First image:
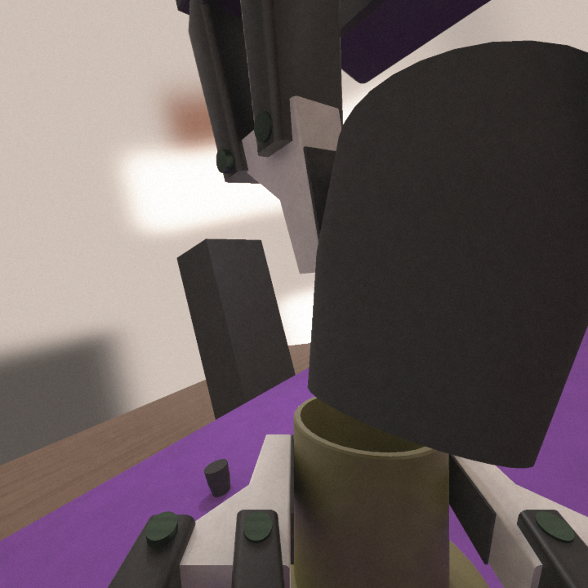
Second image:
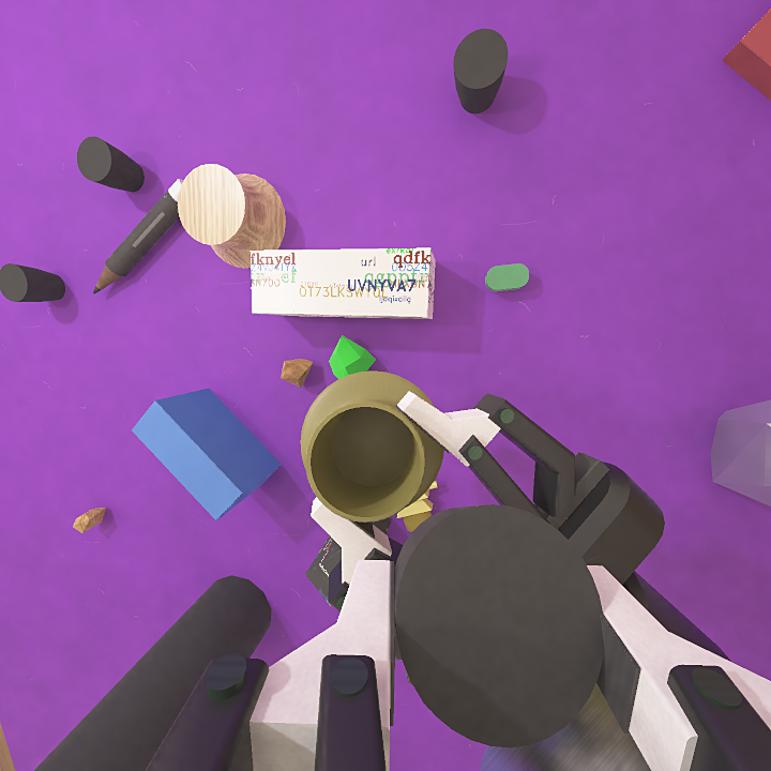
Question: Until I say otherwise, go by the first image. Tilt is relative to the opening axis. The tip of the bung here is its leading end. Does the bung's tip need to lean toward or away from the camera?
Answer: It needs to lean away from the camera.
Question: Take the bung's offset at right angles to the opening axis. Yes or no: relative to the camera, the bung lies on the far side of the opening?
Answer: No
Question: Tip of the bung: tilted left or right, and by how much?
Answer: Left by 11.6°
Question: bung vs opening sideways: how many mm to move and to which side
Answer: 6.1 mm, left
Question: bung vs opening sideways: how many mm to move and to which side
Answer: 6.1 mm, left
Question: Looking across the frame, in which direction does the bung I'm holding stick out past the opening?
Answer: To the right.
